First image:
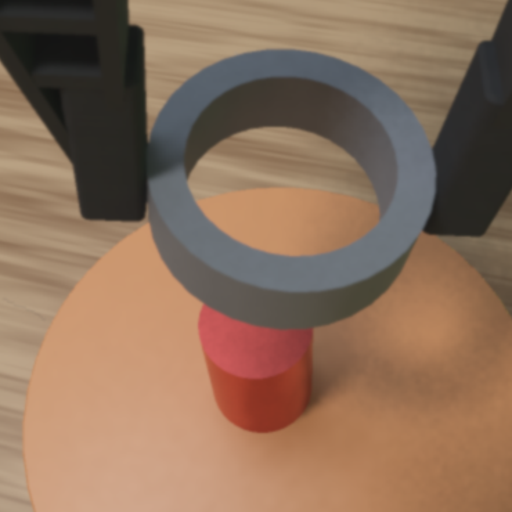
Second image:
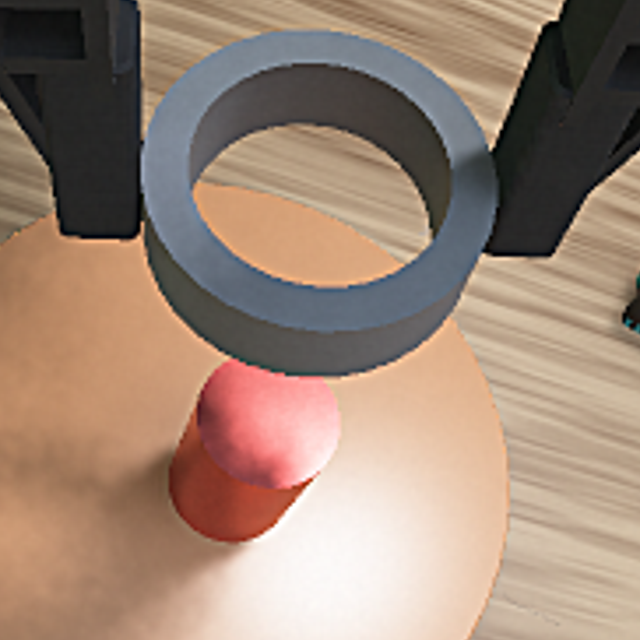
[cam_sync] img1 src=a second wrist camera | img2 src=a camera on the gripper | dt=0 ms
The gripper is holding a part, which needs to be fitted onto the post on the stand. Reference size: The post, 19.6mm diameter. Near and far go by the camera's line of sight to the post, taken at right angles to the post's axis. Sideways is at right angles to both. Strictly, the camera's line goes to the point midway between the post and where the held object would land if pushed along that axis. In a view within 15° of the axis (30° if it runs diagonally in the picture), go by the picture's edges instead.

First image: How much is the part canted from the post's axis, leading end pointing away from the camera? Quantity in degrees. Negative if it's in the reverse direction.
+1
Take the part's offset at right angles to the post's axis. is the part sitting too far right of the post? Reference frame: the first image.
yes
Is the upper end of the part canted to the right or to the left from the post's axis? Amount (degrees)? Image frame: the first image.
7° right
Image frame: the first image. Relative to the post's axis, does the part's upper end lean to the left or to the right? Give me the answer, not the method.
right
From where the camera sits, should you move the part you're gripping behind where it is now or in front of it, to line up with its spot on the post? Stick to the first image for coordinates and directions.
Behind
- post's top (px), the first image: [255, 323]
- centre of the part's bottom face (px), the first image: [281, 207]
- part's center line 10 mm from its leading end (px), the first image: [290, 163]
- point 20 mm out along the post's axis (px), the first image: [249, 270]
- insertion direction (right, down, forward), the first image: [0.10, 0.50, 0.86]
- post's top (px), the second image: [269, 418]
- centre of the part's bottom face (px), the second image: [309, 225]
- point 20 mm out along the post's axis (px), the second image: [303, 360]
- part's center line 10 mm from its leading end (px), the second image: [320, 171]
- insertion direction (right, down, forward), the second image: [-0.15, 0.48, 0.86]
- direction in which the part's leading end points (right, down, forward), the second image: [-0.03, 0.50, 0.87]
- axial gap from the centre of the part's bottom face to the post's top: 45 mm
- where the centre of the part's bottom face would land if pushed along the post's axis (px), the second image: [231, 388]
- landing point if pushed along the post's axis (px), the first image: [286, 344]
